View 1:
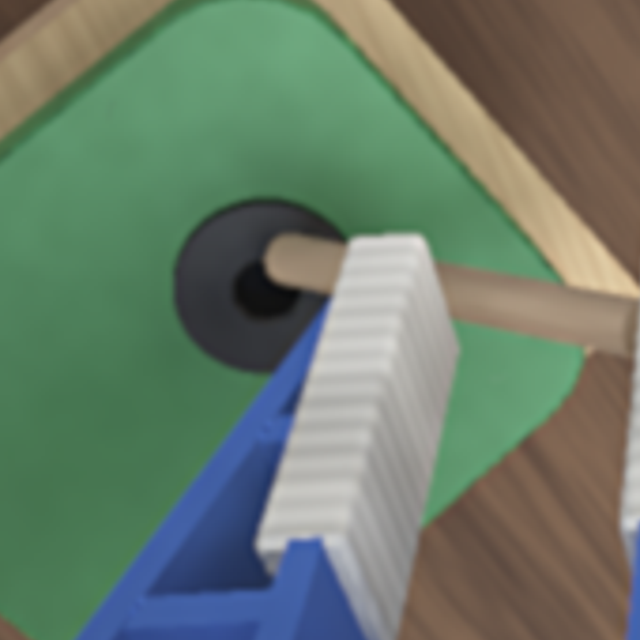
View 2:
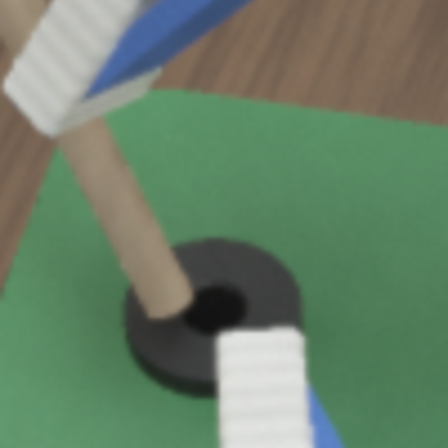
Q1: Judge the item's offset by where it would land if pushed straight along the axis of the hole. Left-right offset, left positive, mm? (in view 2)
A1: 3.5 mm

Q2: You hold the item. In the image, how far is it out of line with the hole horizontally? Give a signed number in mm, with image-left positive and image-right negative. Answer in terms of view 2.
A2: +3.5 mm

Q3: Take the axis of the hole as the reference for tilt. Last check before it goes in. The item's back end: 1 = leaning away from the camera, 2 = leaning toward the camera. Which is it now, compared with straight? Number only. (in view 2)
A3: 1

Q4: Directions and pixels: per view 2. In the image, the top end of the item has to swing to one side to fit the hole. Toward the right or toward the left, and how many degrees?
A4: Toward the right, 20°
